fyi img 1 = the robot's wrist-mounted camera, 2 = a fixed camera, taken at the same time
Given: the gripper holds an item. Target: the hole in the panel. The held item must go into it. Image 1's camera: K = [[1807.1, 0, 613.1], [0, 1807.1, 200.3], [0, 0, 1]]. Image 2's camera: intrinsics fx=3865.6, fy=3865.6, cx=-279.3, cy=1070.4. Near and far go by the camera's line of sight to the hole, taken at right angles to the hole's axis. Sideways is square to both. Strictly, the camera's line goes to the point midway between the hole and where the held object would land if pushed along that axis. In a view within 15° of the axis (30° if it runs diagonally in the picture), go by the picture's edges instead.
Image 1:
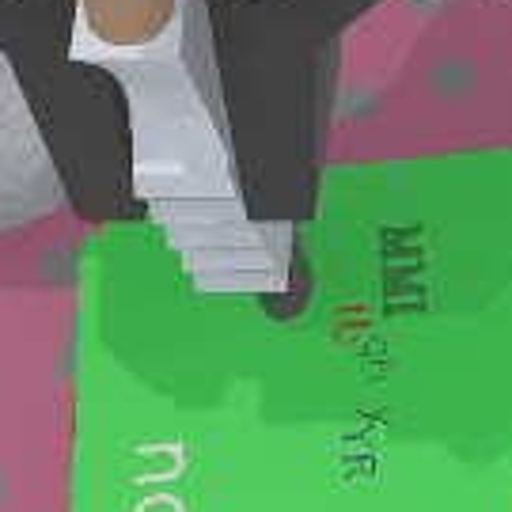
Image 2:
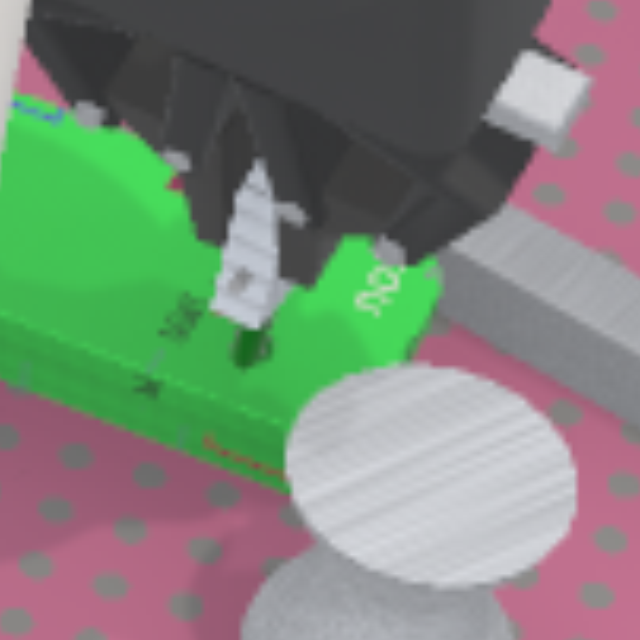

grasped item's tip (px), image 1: (284, 254)
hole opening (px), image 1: (283, 281)
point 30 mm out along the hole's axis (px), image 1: (220, 142)
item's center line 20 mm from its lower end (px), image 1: (242, 171)
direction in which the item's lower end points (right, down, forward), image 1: [0.03, 0.41, 0.91]
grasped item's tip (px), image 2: (246, 356)
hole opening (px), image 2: (254, 346)
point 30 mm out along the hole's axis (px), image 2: (286, 204)
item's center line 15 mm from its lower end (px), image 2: (264, 285)
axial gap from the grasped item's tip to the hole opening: 0 mm
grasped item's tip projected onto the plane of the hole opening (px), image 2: (246, 358)
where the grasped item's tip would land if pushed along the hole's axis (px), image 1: (284, 255)
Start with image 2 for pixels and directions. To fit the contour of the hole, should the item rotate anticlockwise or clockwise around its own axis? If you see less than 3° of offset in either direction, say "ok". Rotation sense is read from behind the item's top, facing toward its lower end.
anticlockwise
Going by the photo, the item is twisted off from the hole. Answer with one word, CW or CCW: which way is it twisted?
CW
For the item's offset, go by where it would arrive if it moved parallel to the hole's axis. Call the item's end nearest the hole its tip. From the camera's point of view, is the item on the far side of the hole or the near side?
The near side
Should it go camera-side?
No.
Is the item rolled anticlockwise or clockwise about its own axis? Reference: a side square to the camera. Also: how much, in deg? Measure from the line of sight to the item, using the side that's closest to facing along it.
Can't tell exactly from this view: somewhere between 48.0° clockwise and 6.0° clockwise. I'd look again from closer, or from another side.
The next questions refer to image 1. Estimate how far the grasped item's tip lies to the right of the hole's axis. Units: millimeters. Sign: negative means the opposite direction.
1
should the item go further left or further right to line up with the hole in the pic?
further left
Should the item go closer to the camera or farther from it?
Closer
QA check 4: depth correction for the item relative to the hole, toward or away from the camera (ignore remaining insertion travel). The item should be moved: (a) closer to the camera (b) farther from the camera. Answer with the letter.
a
